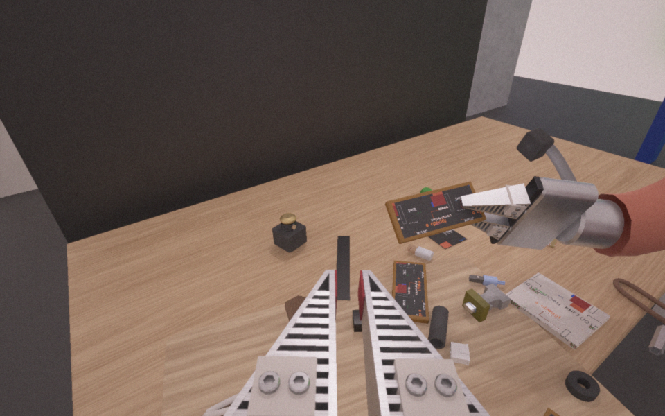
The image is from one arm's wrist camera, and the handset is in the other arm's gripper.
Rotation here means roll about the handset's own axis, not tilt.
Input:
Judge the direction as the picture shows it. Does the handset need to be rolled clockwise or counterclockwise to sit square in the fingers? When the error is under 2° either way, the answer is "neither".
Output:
counterclockwise
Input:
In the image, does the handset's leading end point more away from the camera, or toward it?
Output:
toward
